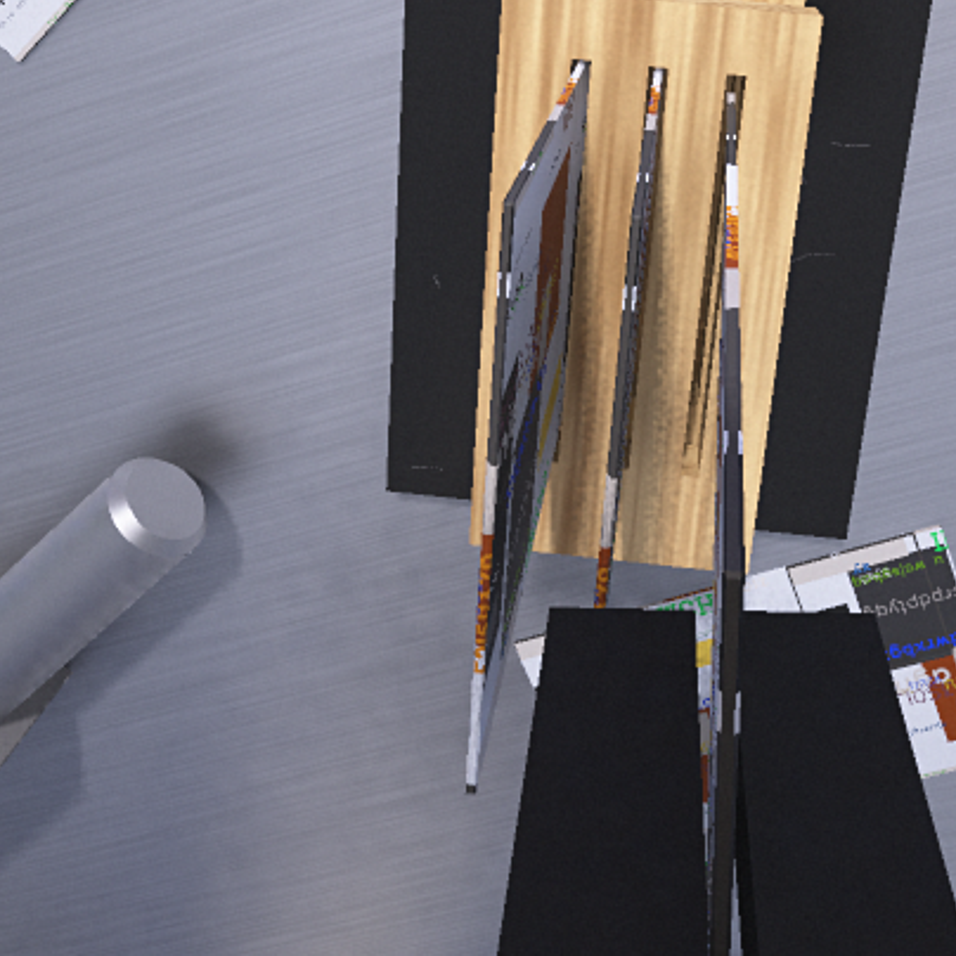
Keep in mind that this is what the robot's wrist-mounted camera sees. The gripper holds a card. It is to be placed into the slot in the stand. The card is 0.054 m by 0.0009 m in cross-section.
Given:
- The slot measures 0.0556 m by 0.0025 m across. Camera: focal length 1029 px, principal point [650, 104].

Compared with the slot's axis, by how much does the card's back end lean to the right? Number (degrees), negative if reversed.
-2
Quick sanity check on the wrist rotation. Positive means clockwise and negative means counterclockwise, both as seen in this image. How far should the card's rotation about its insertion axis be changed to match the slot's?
5°
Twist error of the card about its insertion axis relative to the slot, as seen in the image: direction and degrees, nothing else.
counterclockwise 5°
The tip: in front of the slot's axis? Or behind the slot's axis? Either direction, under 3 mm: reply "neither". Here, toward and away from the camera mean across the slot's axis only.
neither
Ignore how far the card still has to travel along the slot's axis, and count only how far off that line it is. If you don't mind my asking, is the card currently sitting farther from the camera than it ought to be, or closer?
farther
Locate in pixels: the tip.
[724, 301]
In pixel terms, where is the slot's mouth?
[711, 285]
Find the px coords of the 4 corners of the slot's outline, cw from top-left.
[726, 74], [746, 76], [698, 477], [680, 475]
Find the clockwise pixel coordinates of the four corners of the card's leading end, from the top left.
[727, 103], [734, 103], [722, 481], [715, 481]
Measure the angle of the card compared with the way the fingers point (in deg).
4°
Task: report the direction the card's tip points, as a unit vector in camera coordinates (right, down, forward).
[0.07, -0.23, 0.97]
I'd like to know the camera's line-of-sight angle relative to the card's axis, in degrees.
24°
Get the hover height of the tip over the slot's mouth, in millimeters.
2.5 mm
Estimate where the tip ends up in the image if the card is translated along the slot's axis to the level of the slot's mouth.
[724, 293]
